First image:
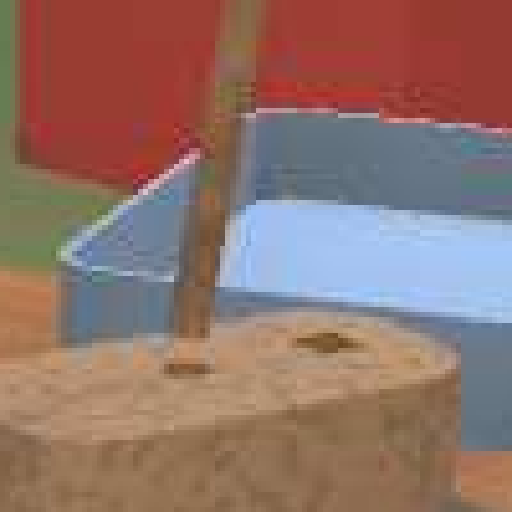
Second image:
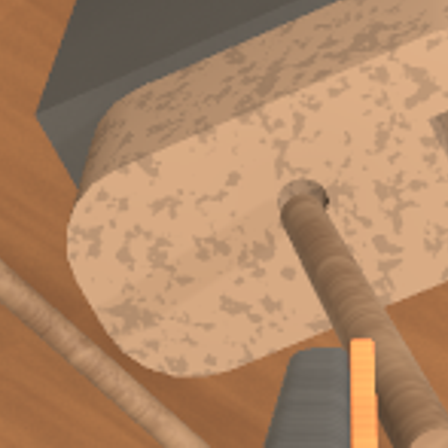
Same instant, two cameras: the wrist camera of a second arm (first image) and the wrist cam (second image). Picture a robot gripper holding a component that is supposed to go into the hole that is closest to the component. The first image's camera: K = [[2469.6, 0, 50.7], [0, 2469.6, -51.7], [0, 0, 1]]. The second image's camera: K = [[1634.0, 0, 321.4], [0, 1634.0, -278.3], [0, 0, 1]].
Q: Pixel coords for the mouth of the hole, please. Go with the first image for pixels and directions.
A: x=186, y=369
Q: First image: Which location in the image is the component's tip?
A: x=186, y=337
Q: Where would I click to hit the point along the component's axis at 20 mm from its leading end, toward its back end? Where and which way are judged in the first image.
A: x=213, y=182
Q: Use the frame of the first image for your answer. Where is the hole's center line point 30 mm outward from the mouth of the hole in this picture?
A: x=193, y=138
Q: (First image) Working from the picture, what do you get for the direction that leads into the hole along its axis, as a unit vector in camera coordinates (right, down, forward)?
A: [-0.02, 0.99, 0.16]
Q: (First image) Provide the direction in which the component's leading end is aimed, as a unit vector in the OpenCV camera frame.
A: [-0.18, 0.98, -0.12]
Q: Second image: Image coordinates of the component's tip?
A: x=302, y=215
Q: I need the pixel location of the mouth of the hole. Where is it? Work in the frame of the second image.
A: x=303, y=201
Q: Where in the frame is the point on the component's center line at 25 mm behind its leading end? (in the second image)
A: x=340, y=285
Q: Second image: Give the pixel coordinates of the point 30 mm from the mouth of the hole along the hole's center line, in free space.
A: x=298, y=352
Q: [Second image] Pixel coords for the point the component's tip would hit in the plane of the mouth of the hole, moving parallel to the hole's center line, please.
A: x=303, y=198
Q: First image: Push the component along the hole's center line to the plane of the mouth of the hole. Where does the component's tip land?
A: x=185, y=367
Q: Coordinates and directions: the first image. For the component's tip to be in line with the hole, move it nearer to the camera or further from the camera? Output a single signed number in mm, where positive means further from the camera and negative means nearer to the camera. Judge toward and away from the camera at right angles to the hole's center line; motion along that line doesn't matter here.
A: 0
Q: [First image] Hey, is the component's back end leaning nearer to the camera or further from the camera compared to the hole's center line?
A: Further
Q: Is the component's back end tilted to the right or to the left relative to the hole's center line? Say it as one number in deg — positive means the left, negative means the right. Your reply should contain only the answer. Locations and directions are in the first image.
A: -8
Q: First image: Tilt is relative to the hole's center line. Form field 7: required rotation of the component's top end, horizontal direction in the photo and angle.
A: Left, 8°
